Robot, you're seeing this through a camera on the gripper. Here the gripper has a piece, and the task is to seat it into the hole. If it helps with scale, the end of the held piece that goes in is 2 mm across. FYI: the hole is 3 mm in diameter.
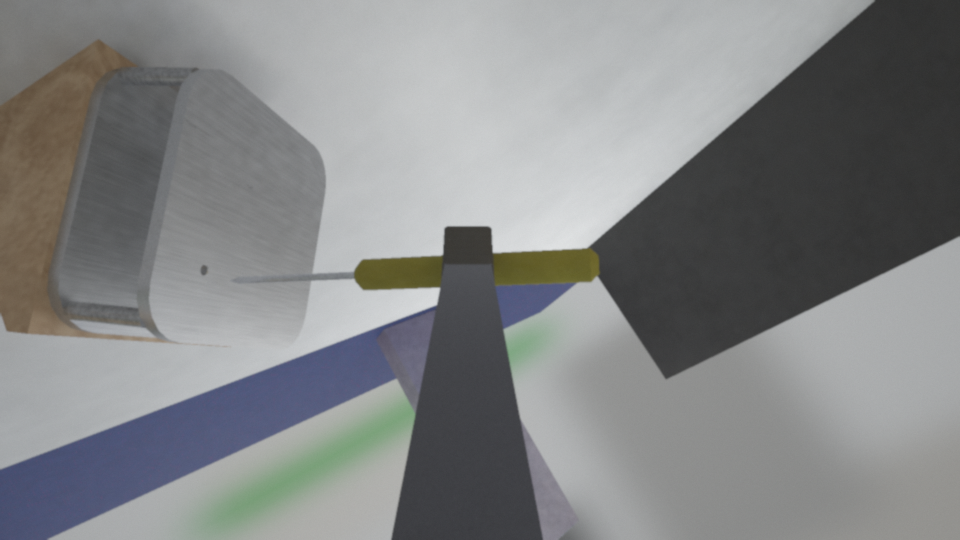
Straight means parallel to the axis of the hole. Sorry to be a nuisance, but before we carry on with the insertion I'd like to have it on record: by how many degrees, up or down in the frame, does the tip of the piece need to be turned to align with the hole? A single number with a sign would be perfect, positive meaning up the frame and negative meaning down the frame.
+7°

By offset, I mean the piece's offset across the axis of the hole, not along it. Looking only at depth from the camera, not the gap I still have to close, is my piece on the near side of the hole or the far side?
It's on the far side.

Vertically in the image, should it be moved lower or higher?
Higher
